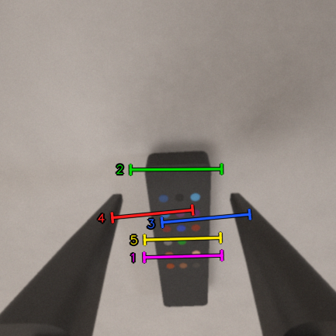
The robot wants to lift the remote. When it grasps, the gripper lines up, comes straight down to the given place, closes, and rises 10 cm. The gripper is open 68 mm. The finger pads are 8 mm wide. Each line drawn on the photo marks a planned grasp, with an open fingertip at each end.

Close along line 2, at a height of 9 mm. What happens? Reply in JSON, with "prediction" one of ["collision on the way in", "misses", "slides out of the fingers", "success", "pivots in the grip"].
{"prediction": "success"}
